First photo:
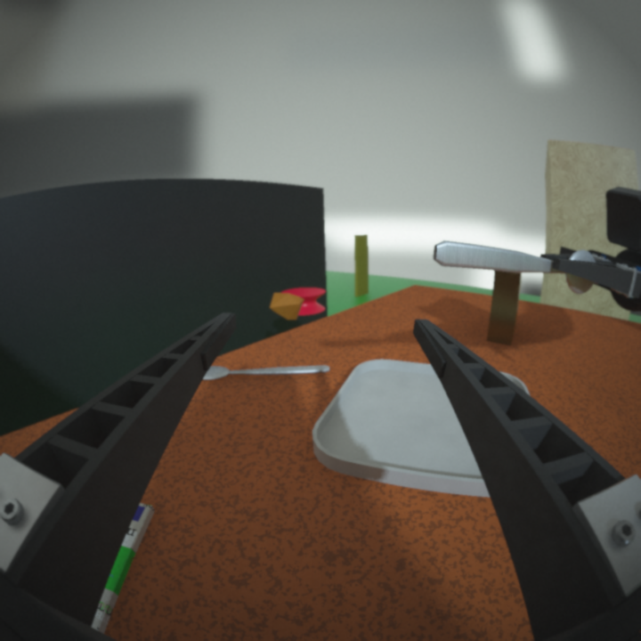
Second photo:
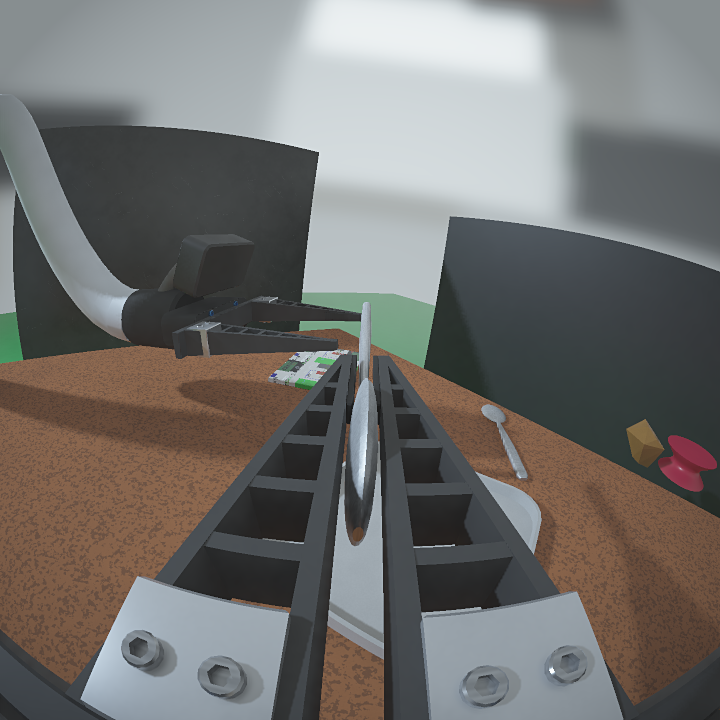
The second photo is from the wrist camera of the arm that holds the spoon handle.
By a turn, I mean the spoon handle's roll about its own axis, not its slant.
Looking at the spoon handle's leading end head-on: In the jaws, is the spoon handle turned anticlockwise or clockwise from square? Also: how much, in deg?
anticlockwise, 4°
